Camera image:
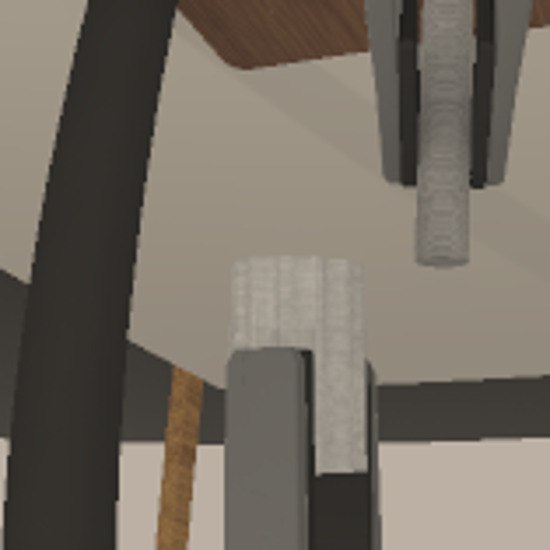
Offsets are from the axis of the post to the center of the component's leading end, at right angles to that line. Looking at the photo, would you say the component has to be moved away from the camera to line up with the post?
Yes

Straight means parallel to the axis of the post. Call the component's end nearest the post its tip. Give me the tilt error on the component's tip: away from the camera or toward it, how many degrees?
Toward the camera, 2.5°

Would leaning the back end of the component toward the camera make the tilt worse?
No

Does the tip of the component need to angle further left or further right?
Further right

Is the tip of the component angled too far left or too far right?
Too far left

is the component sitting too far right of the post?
no

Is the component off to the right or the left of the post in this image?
The left
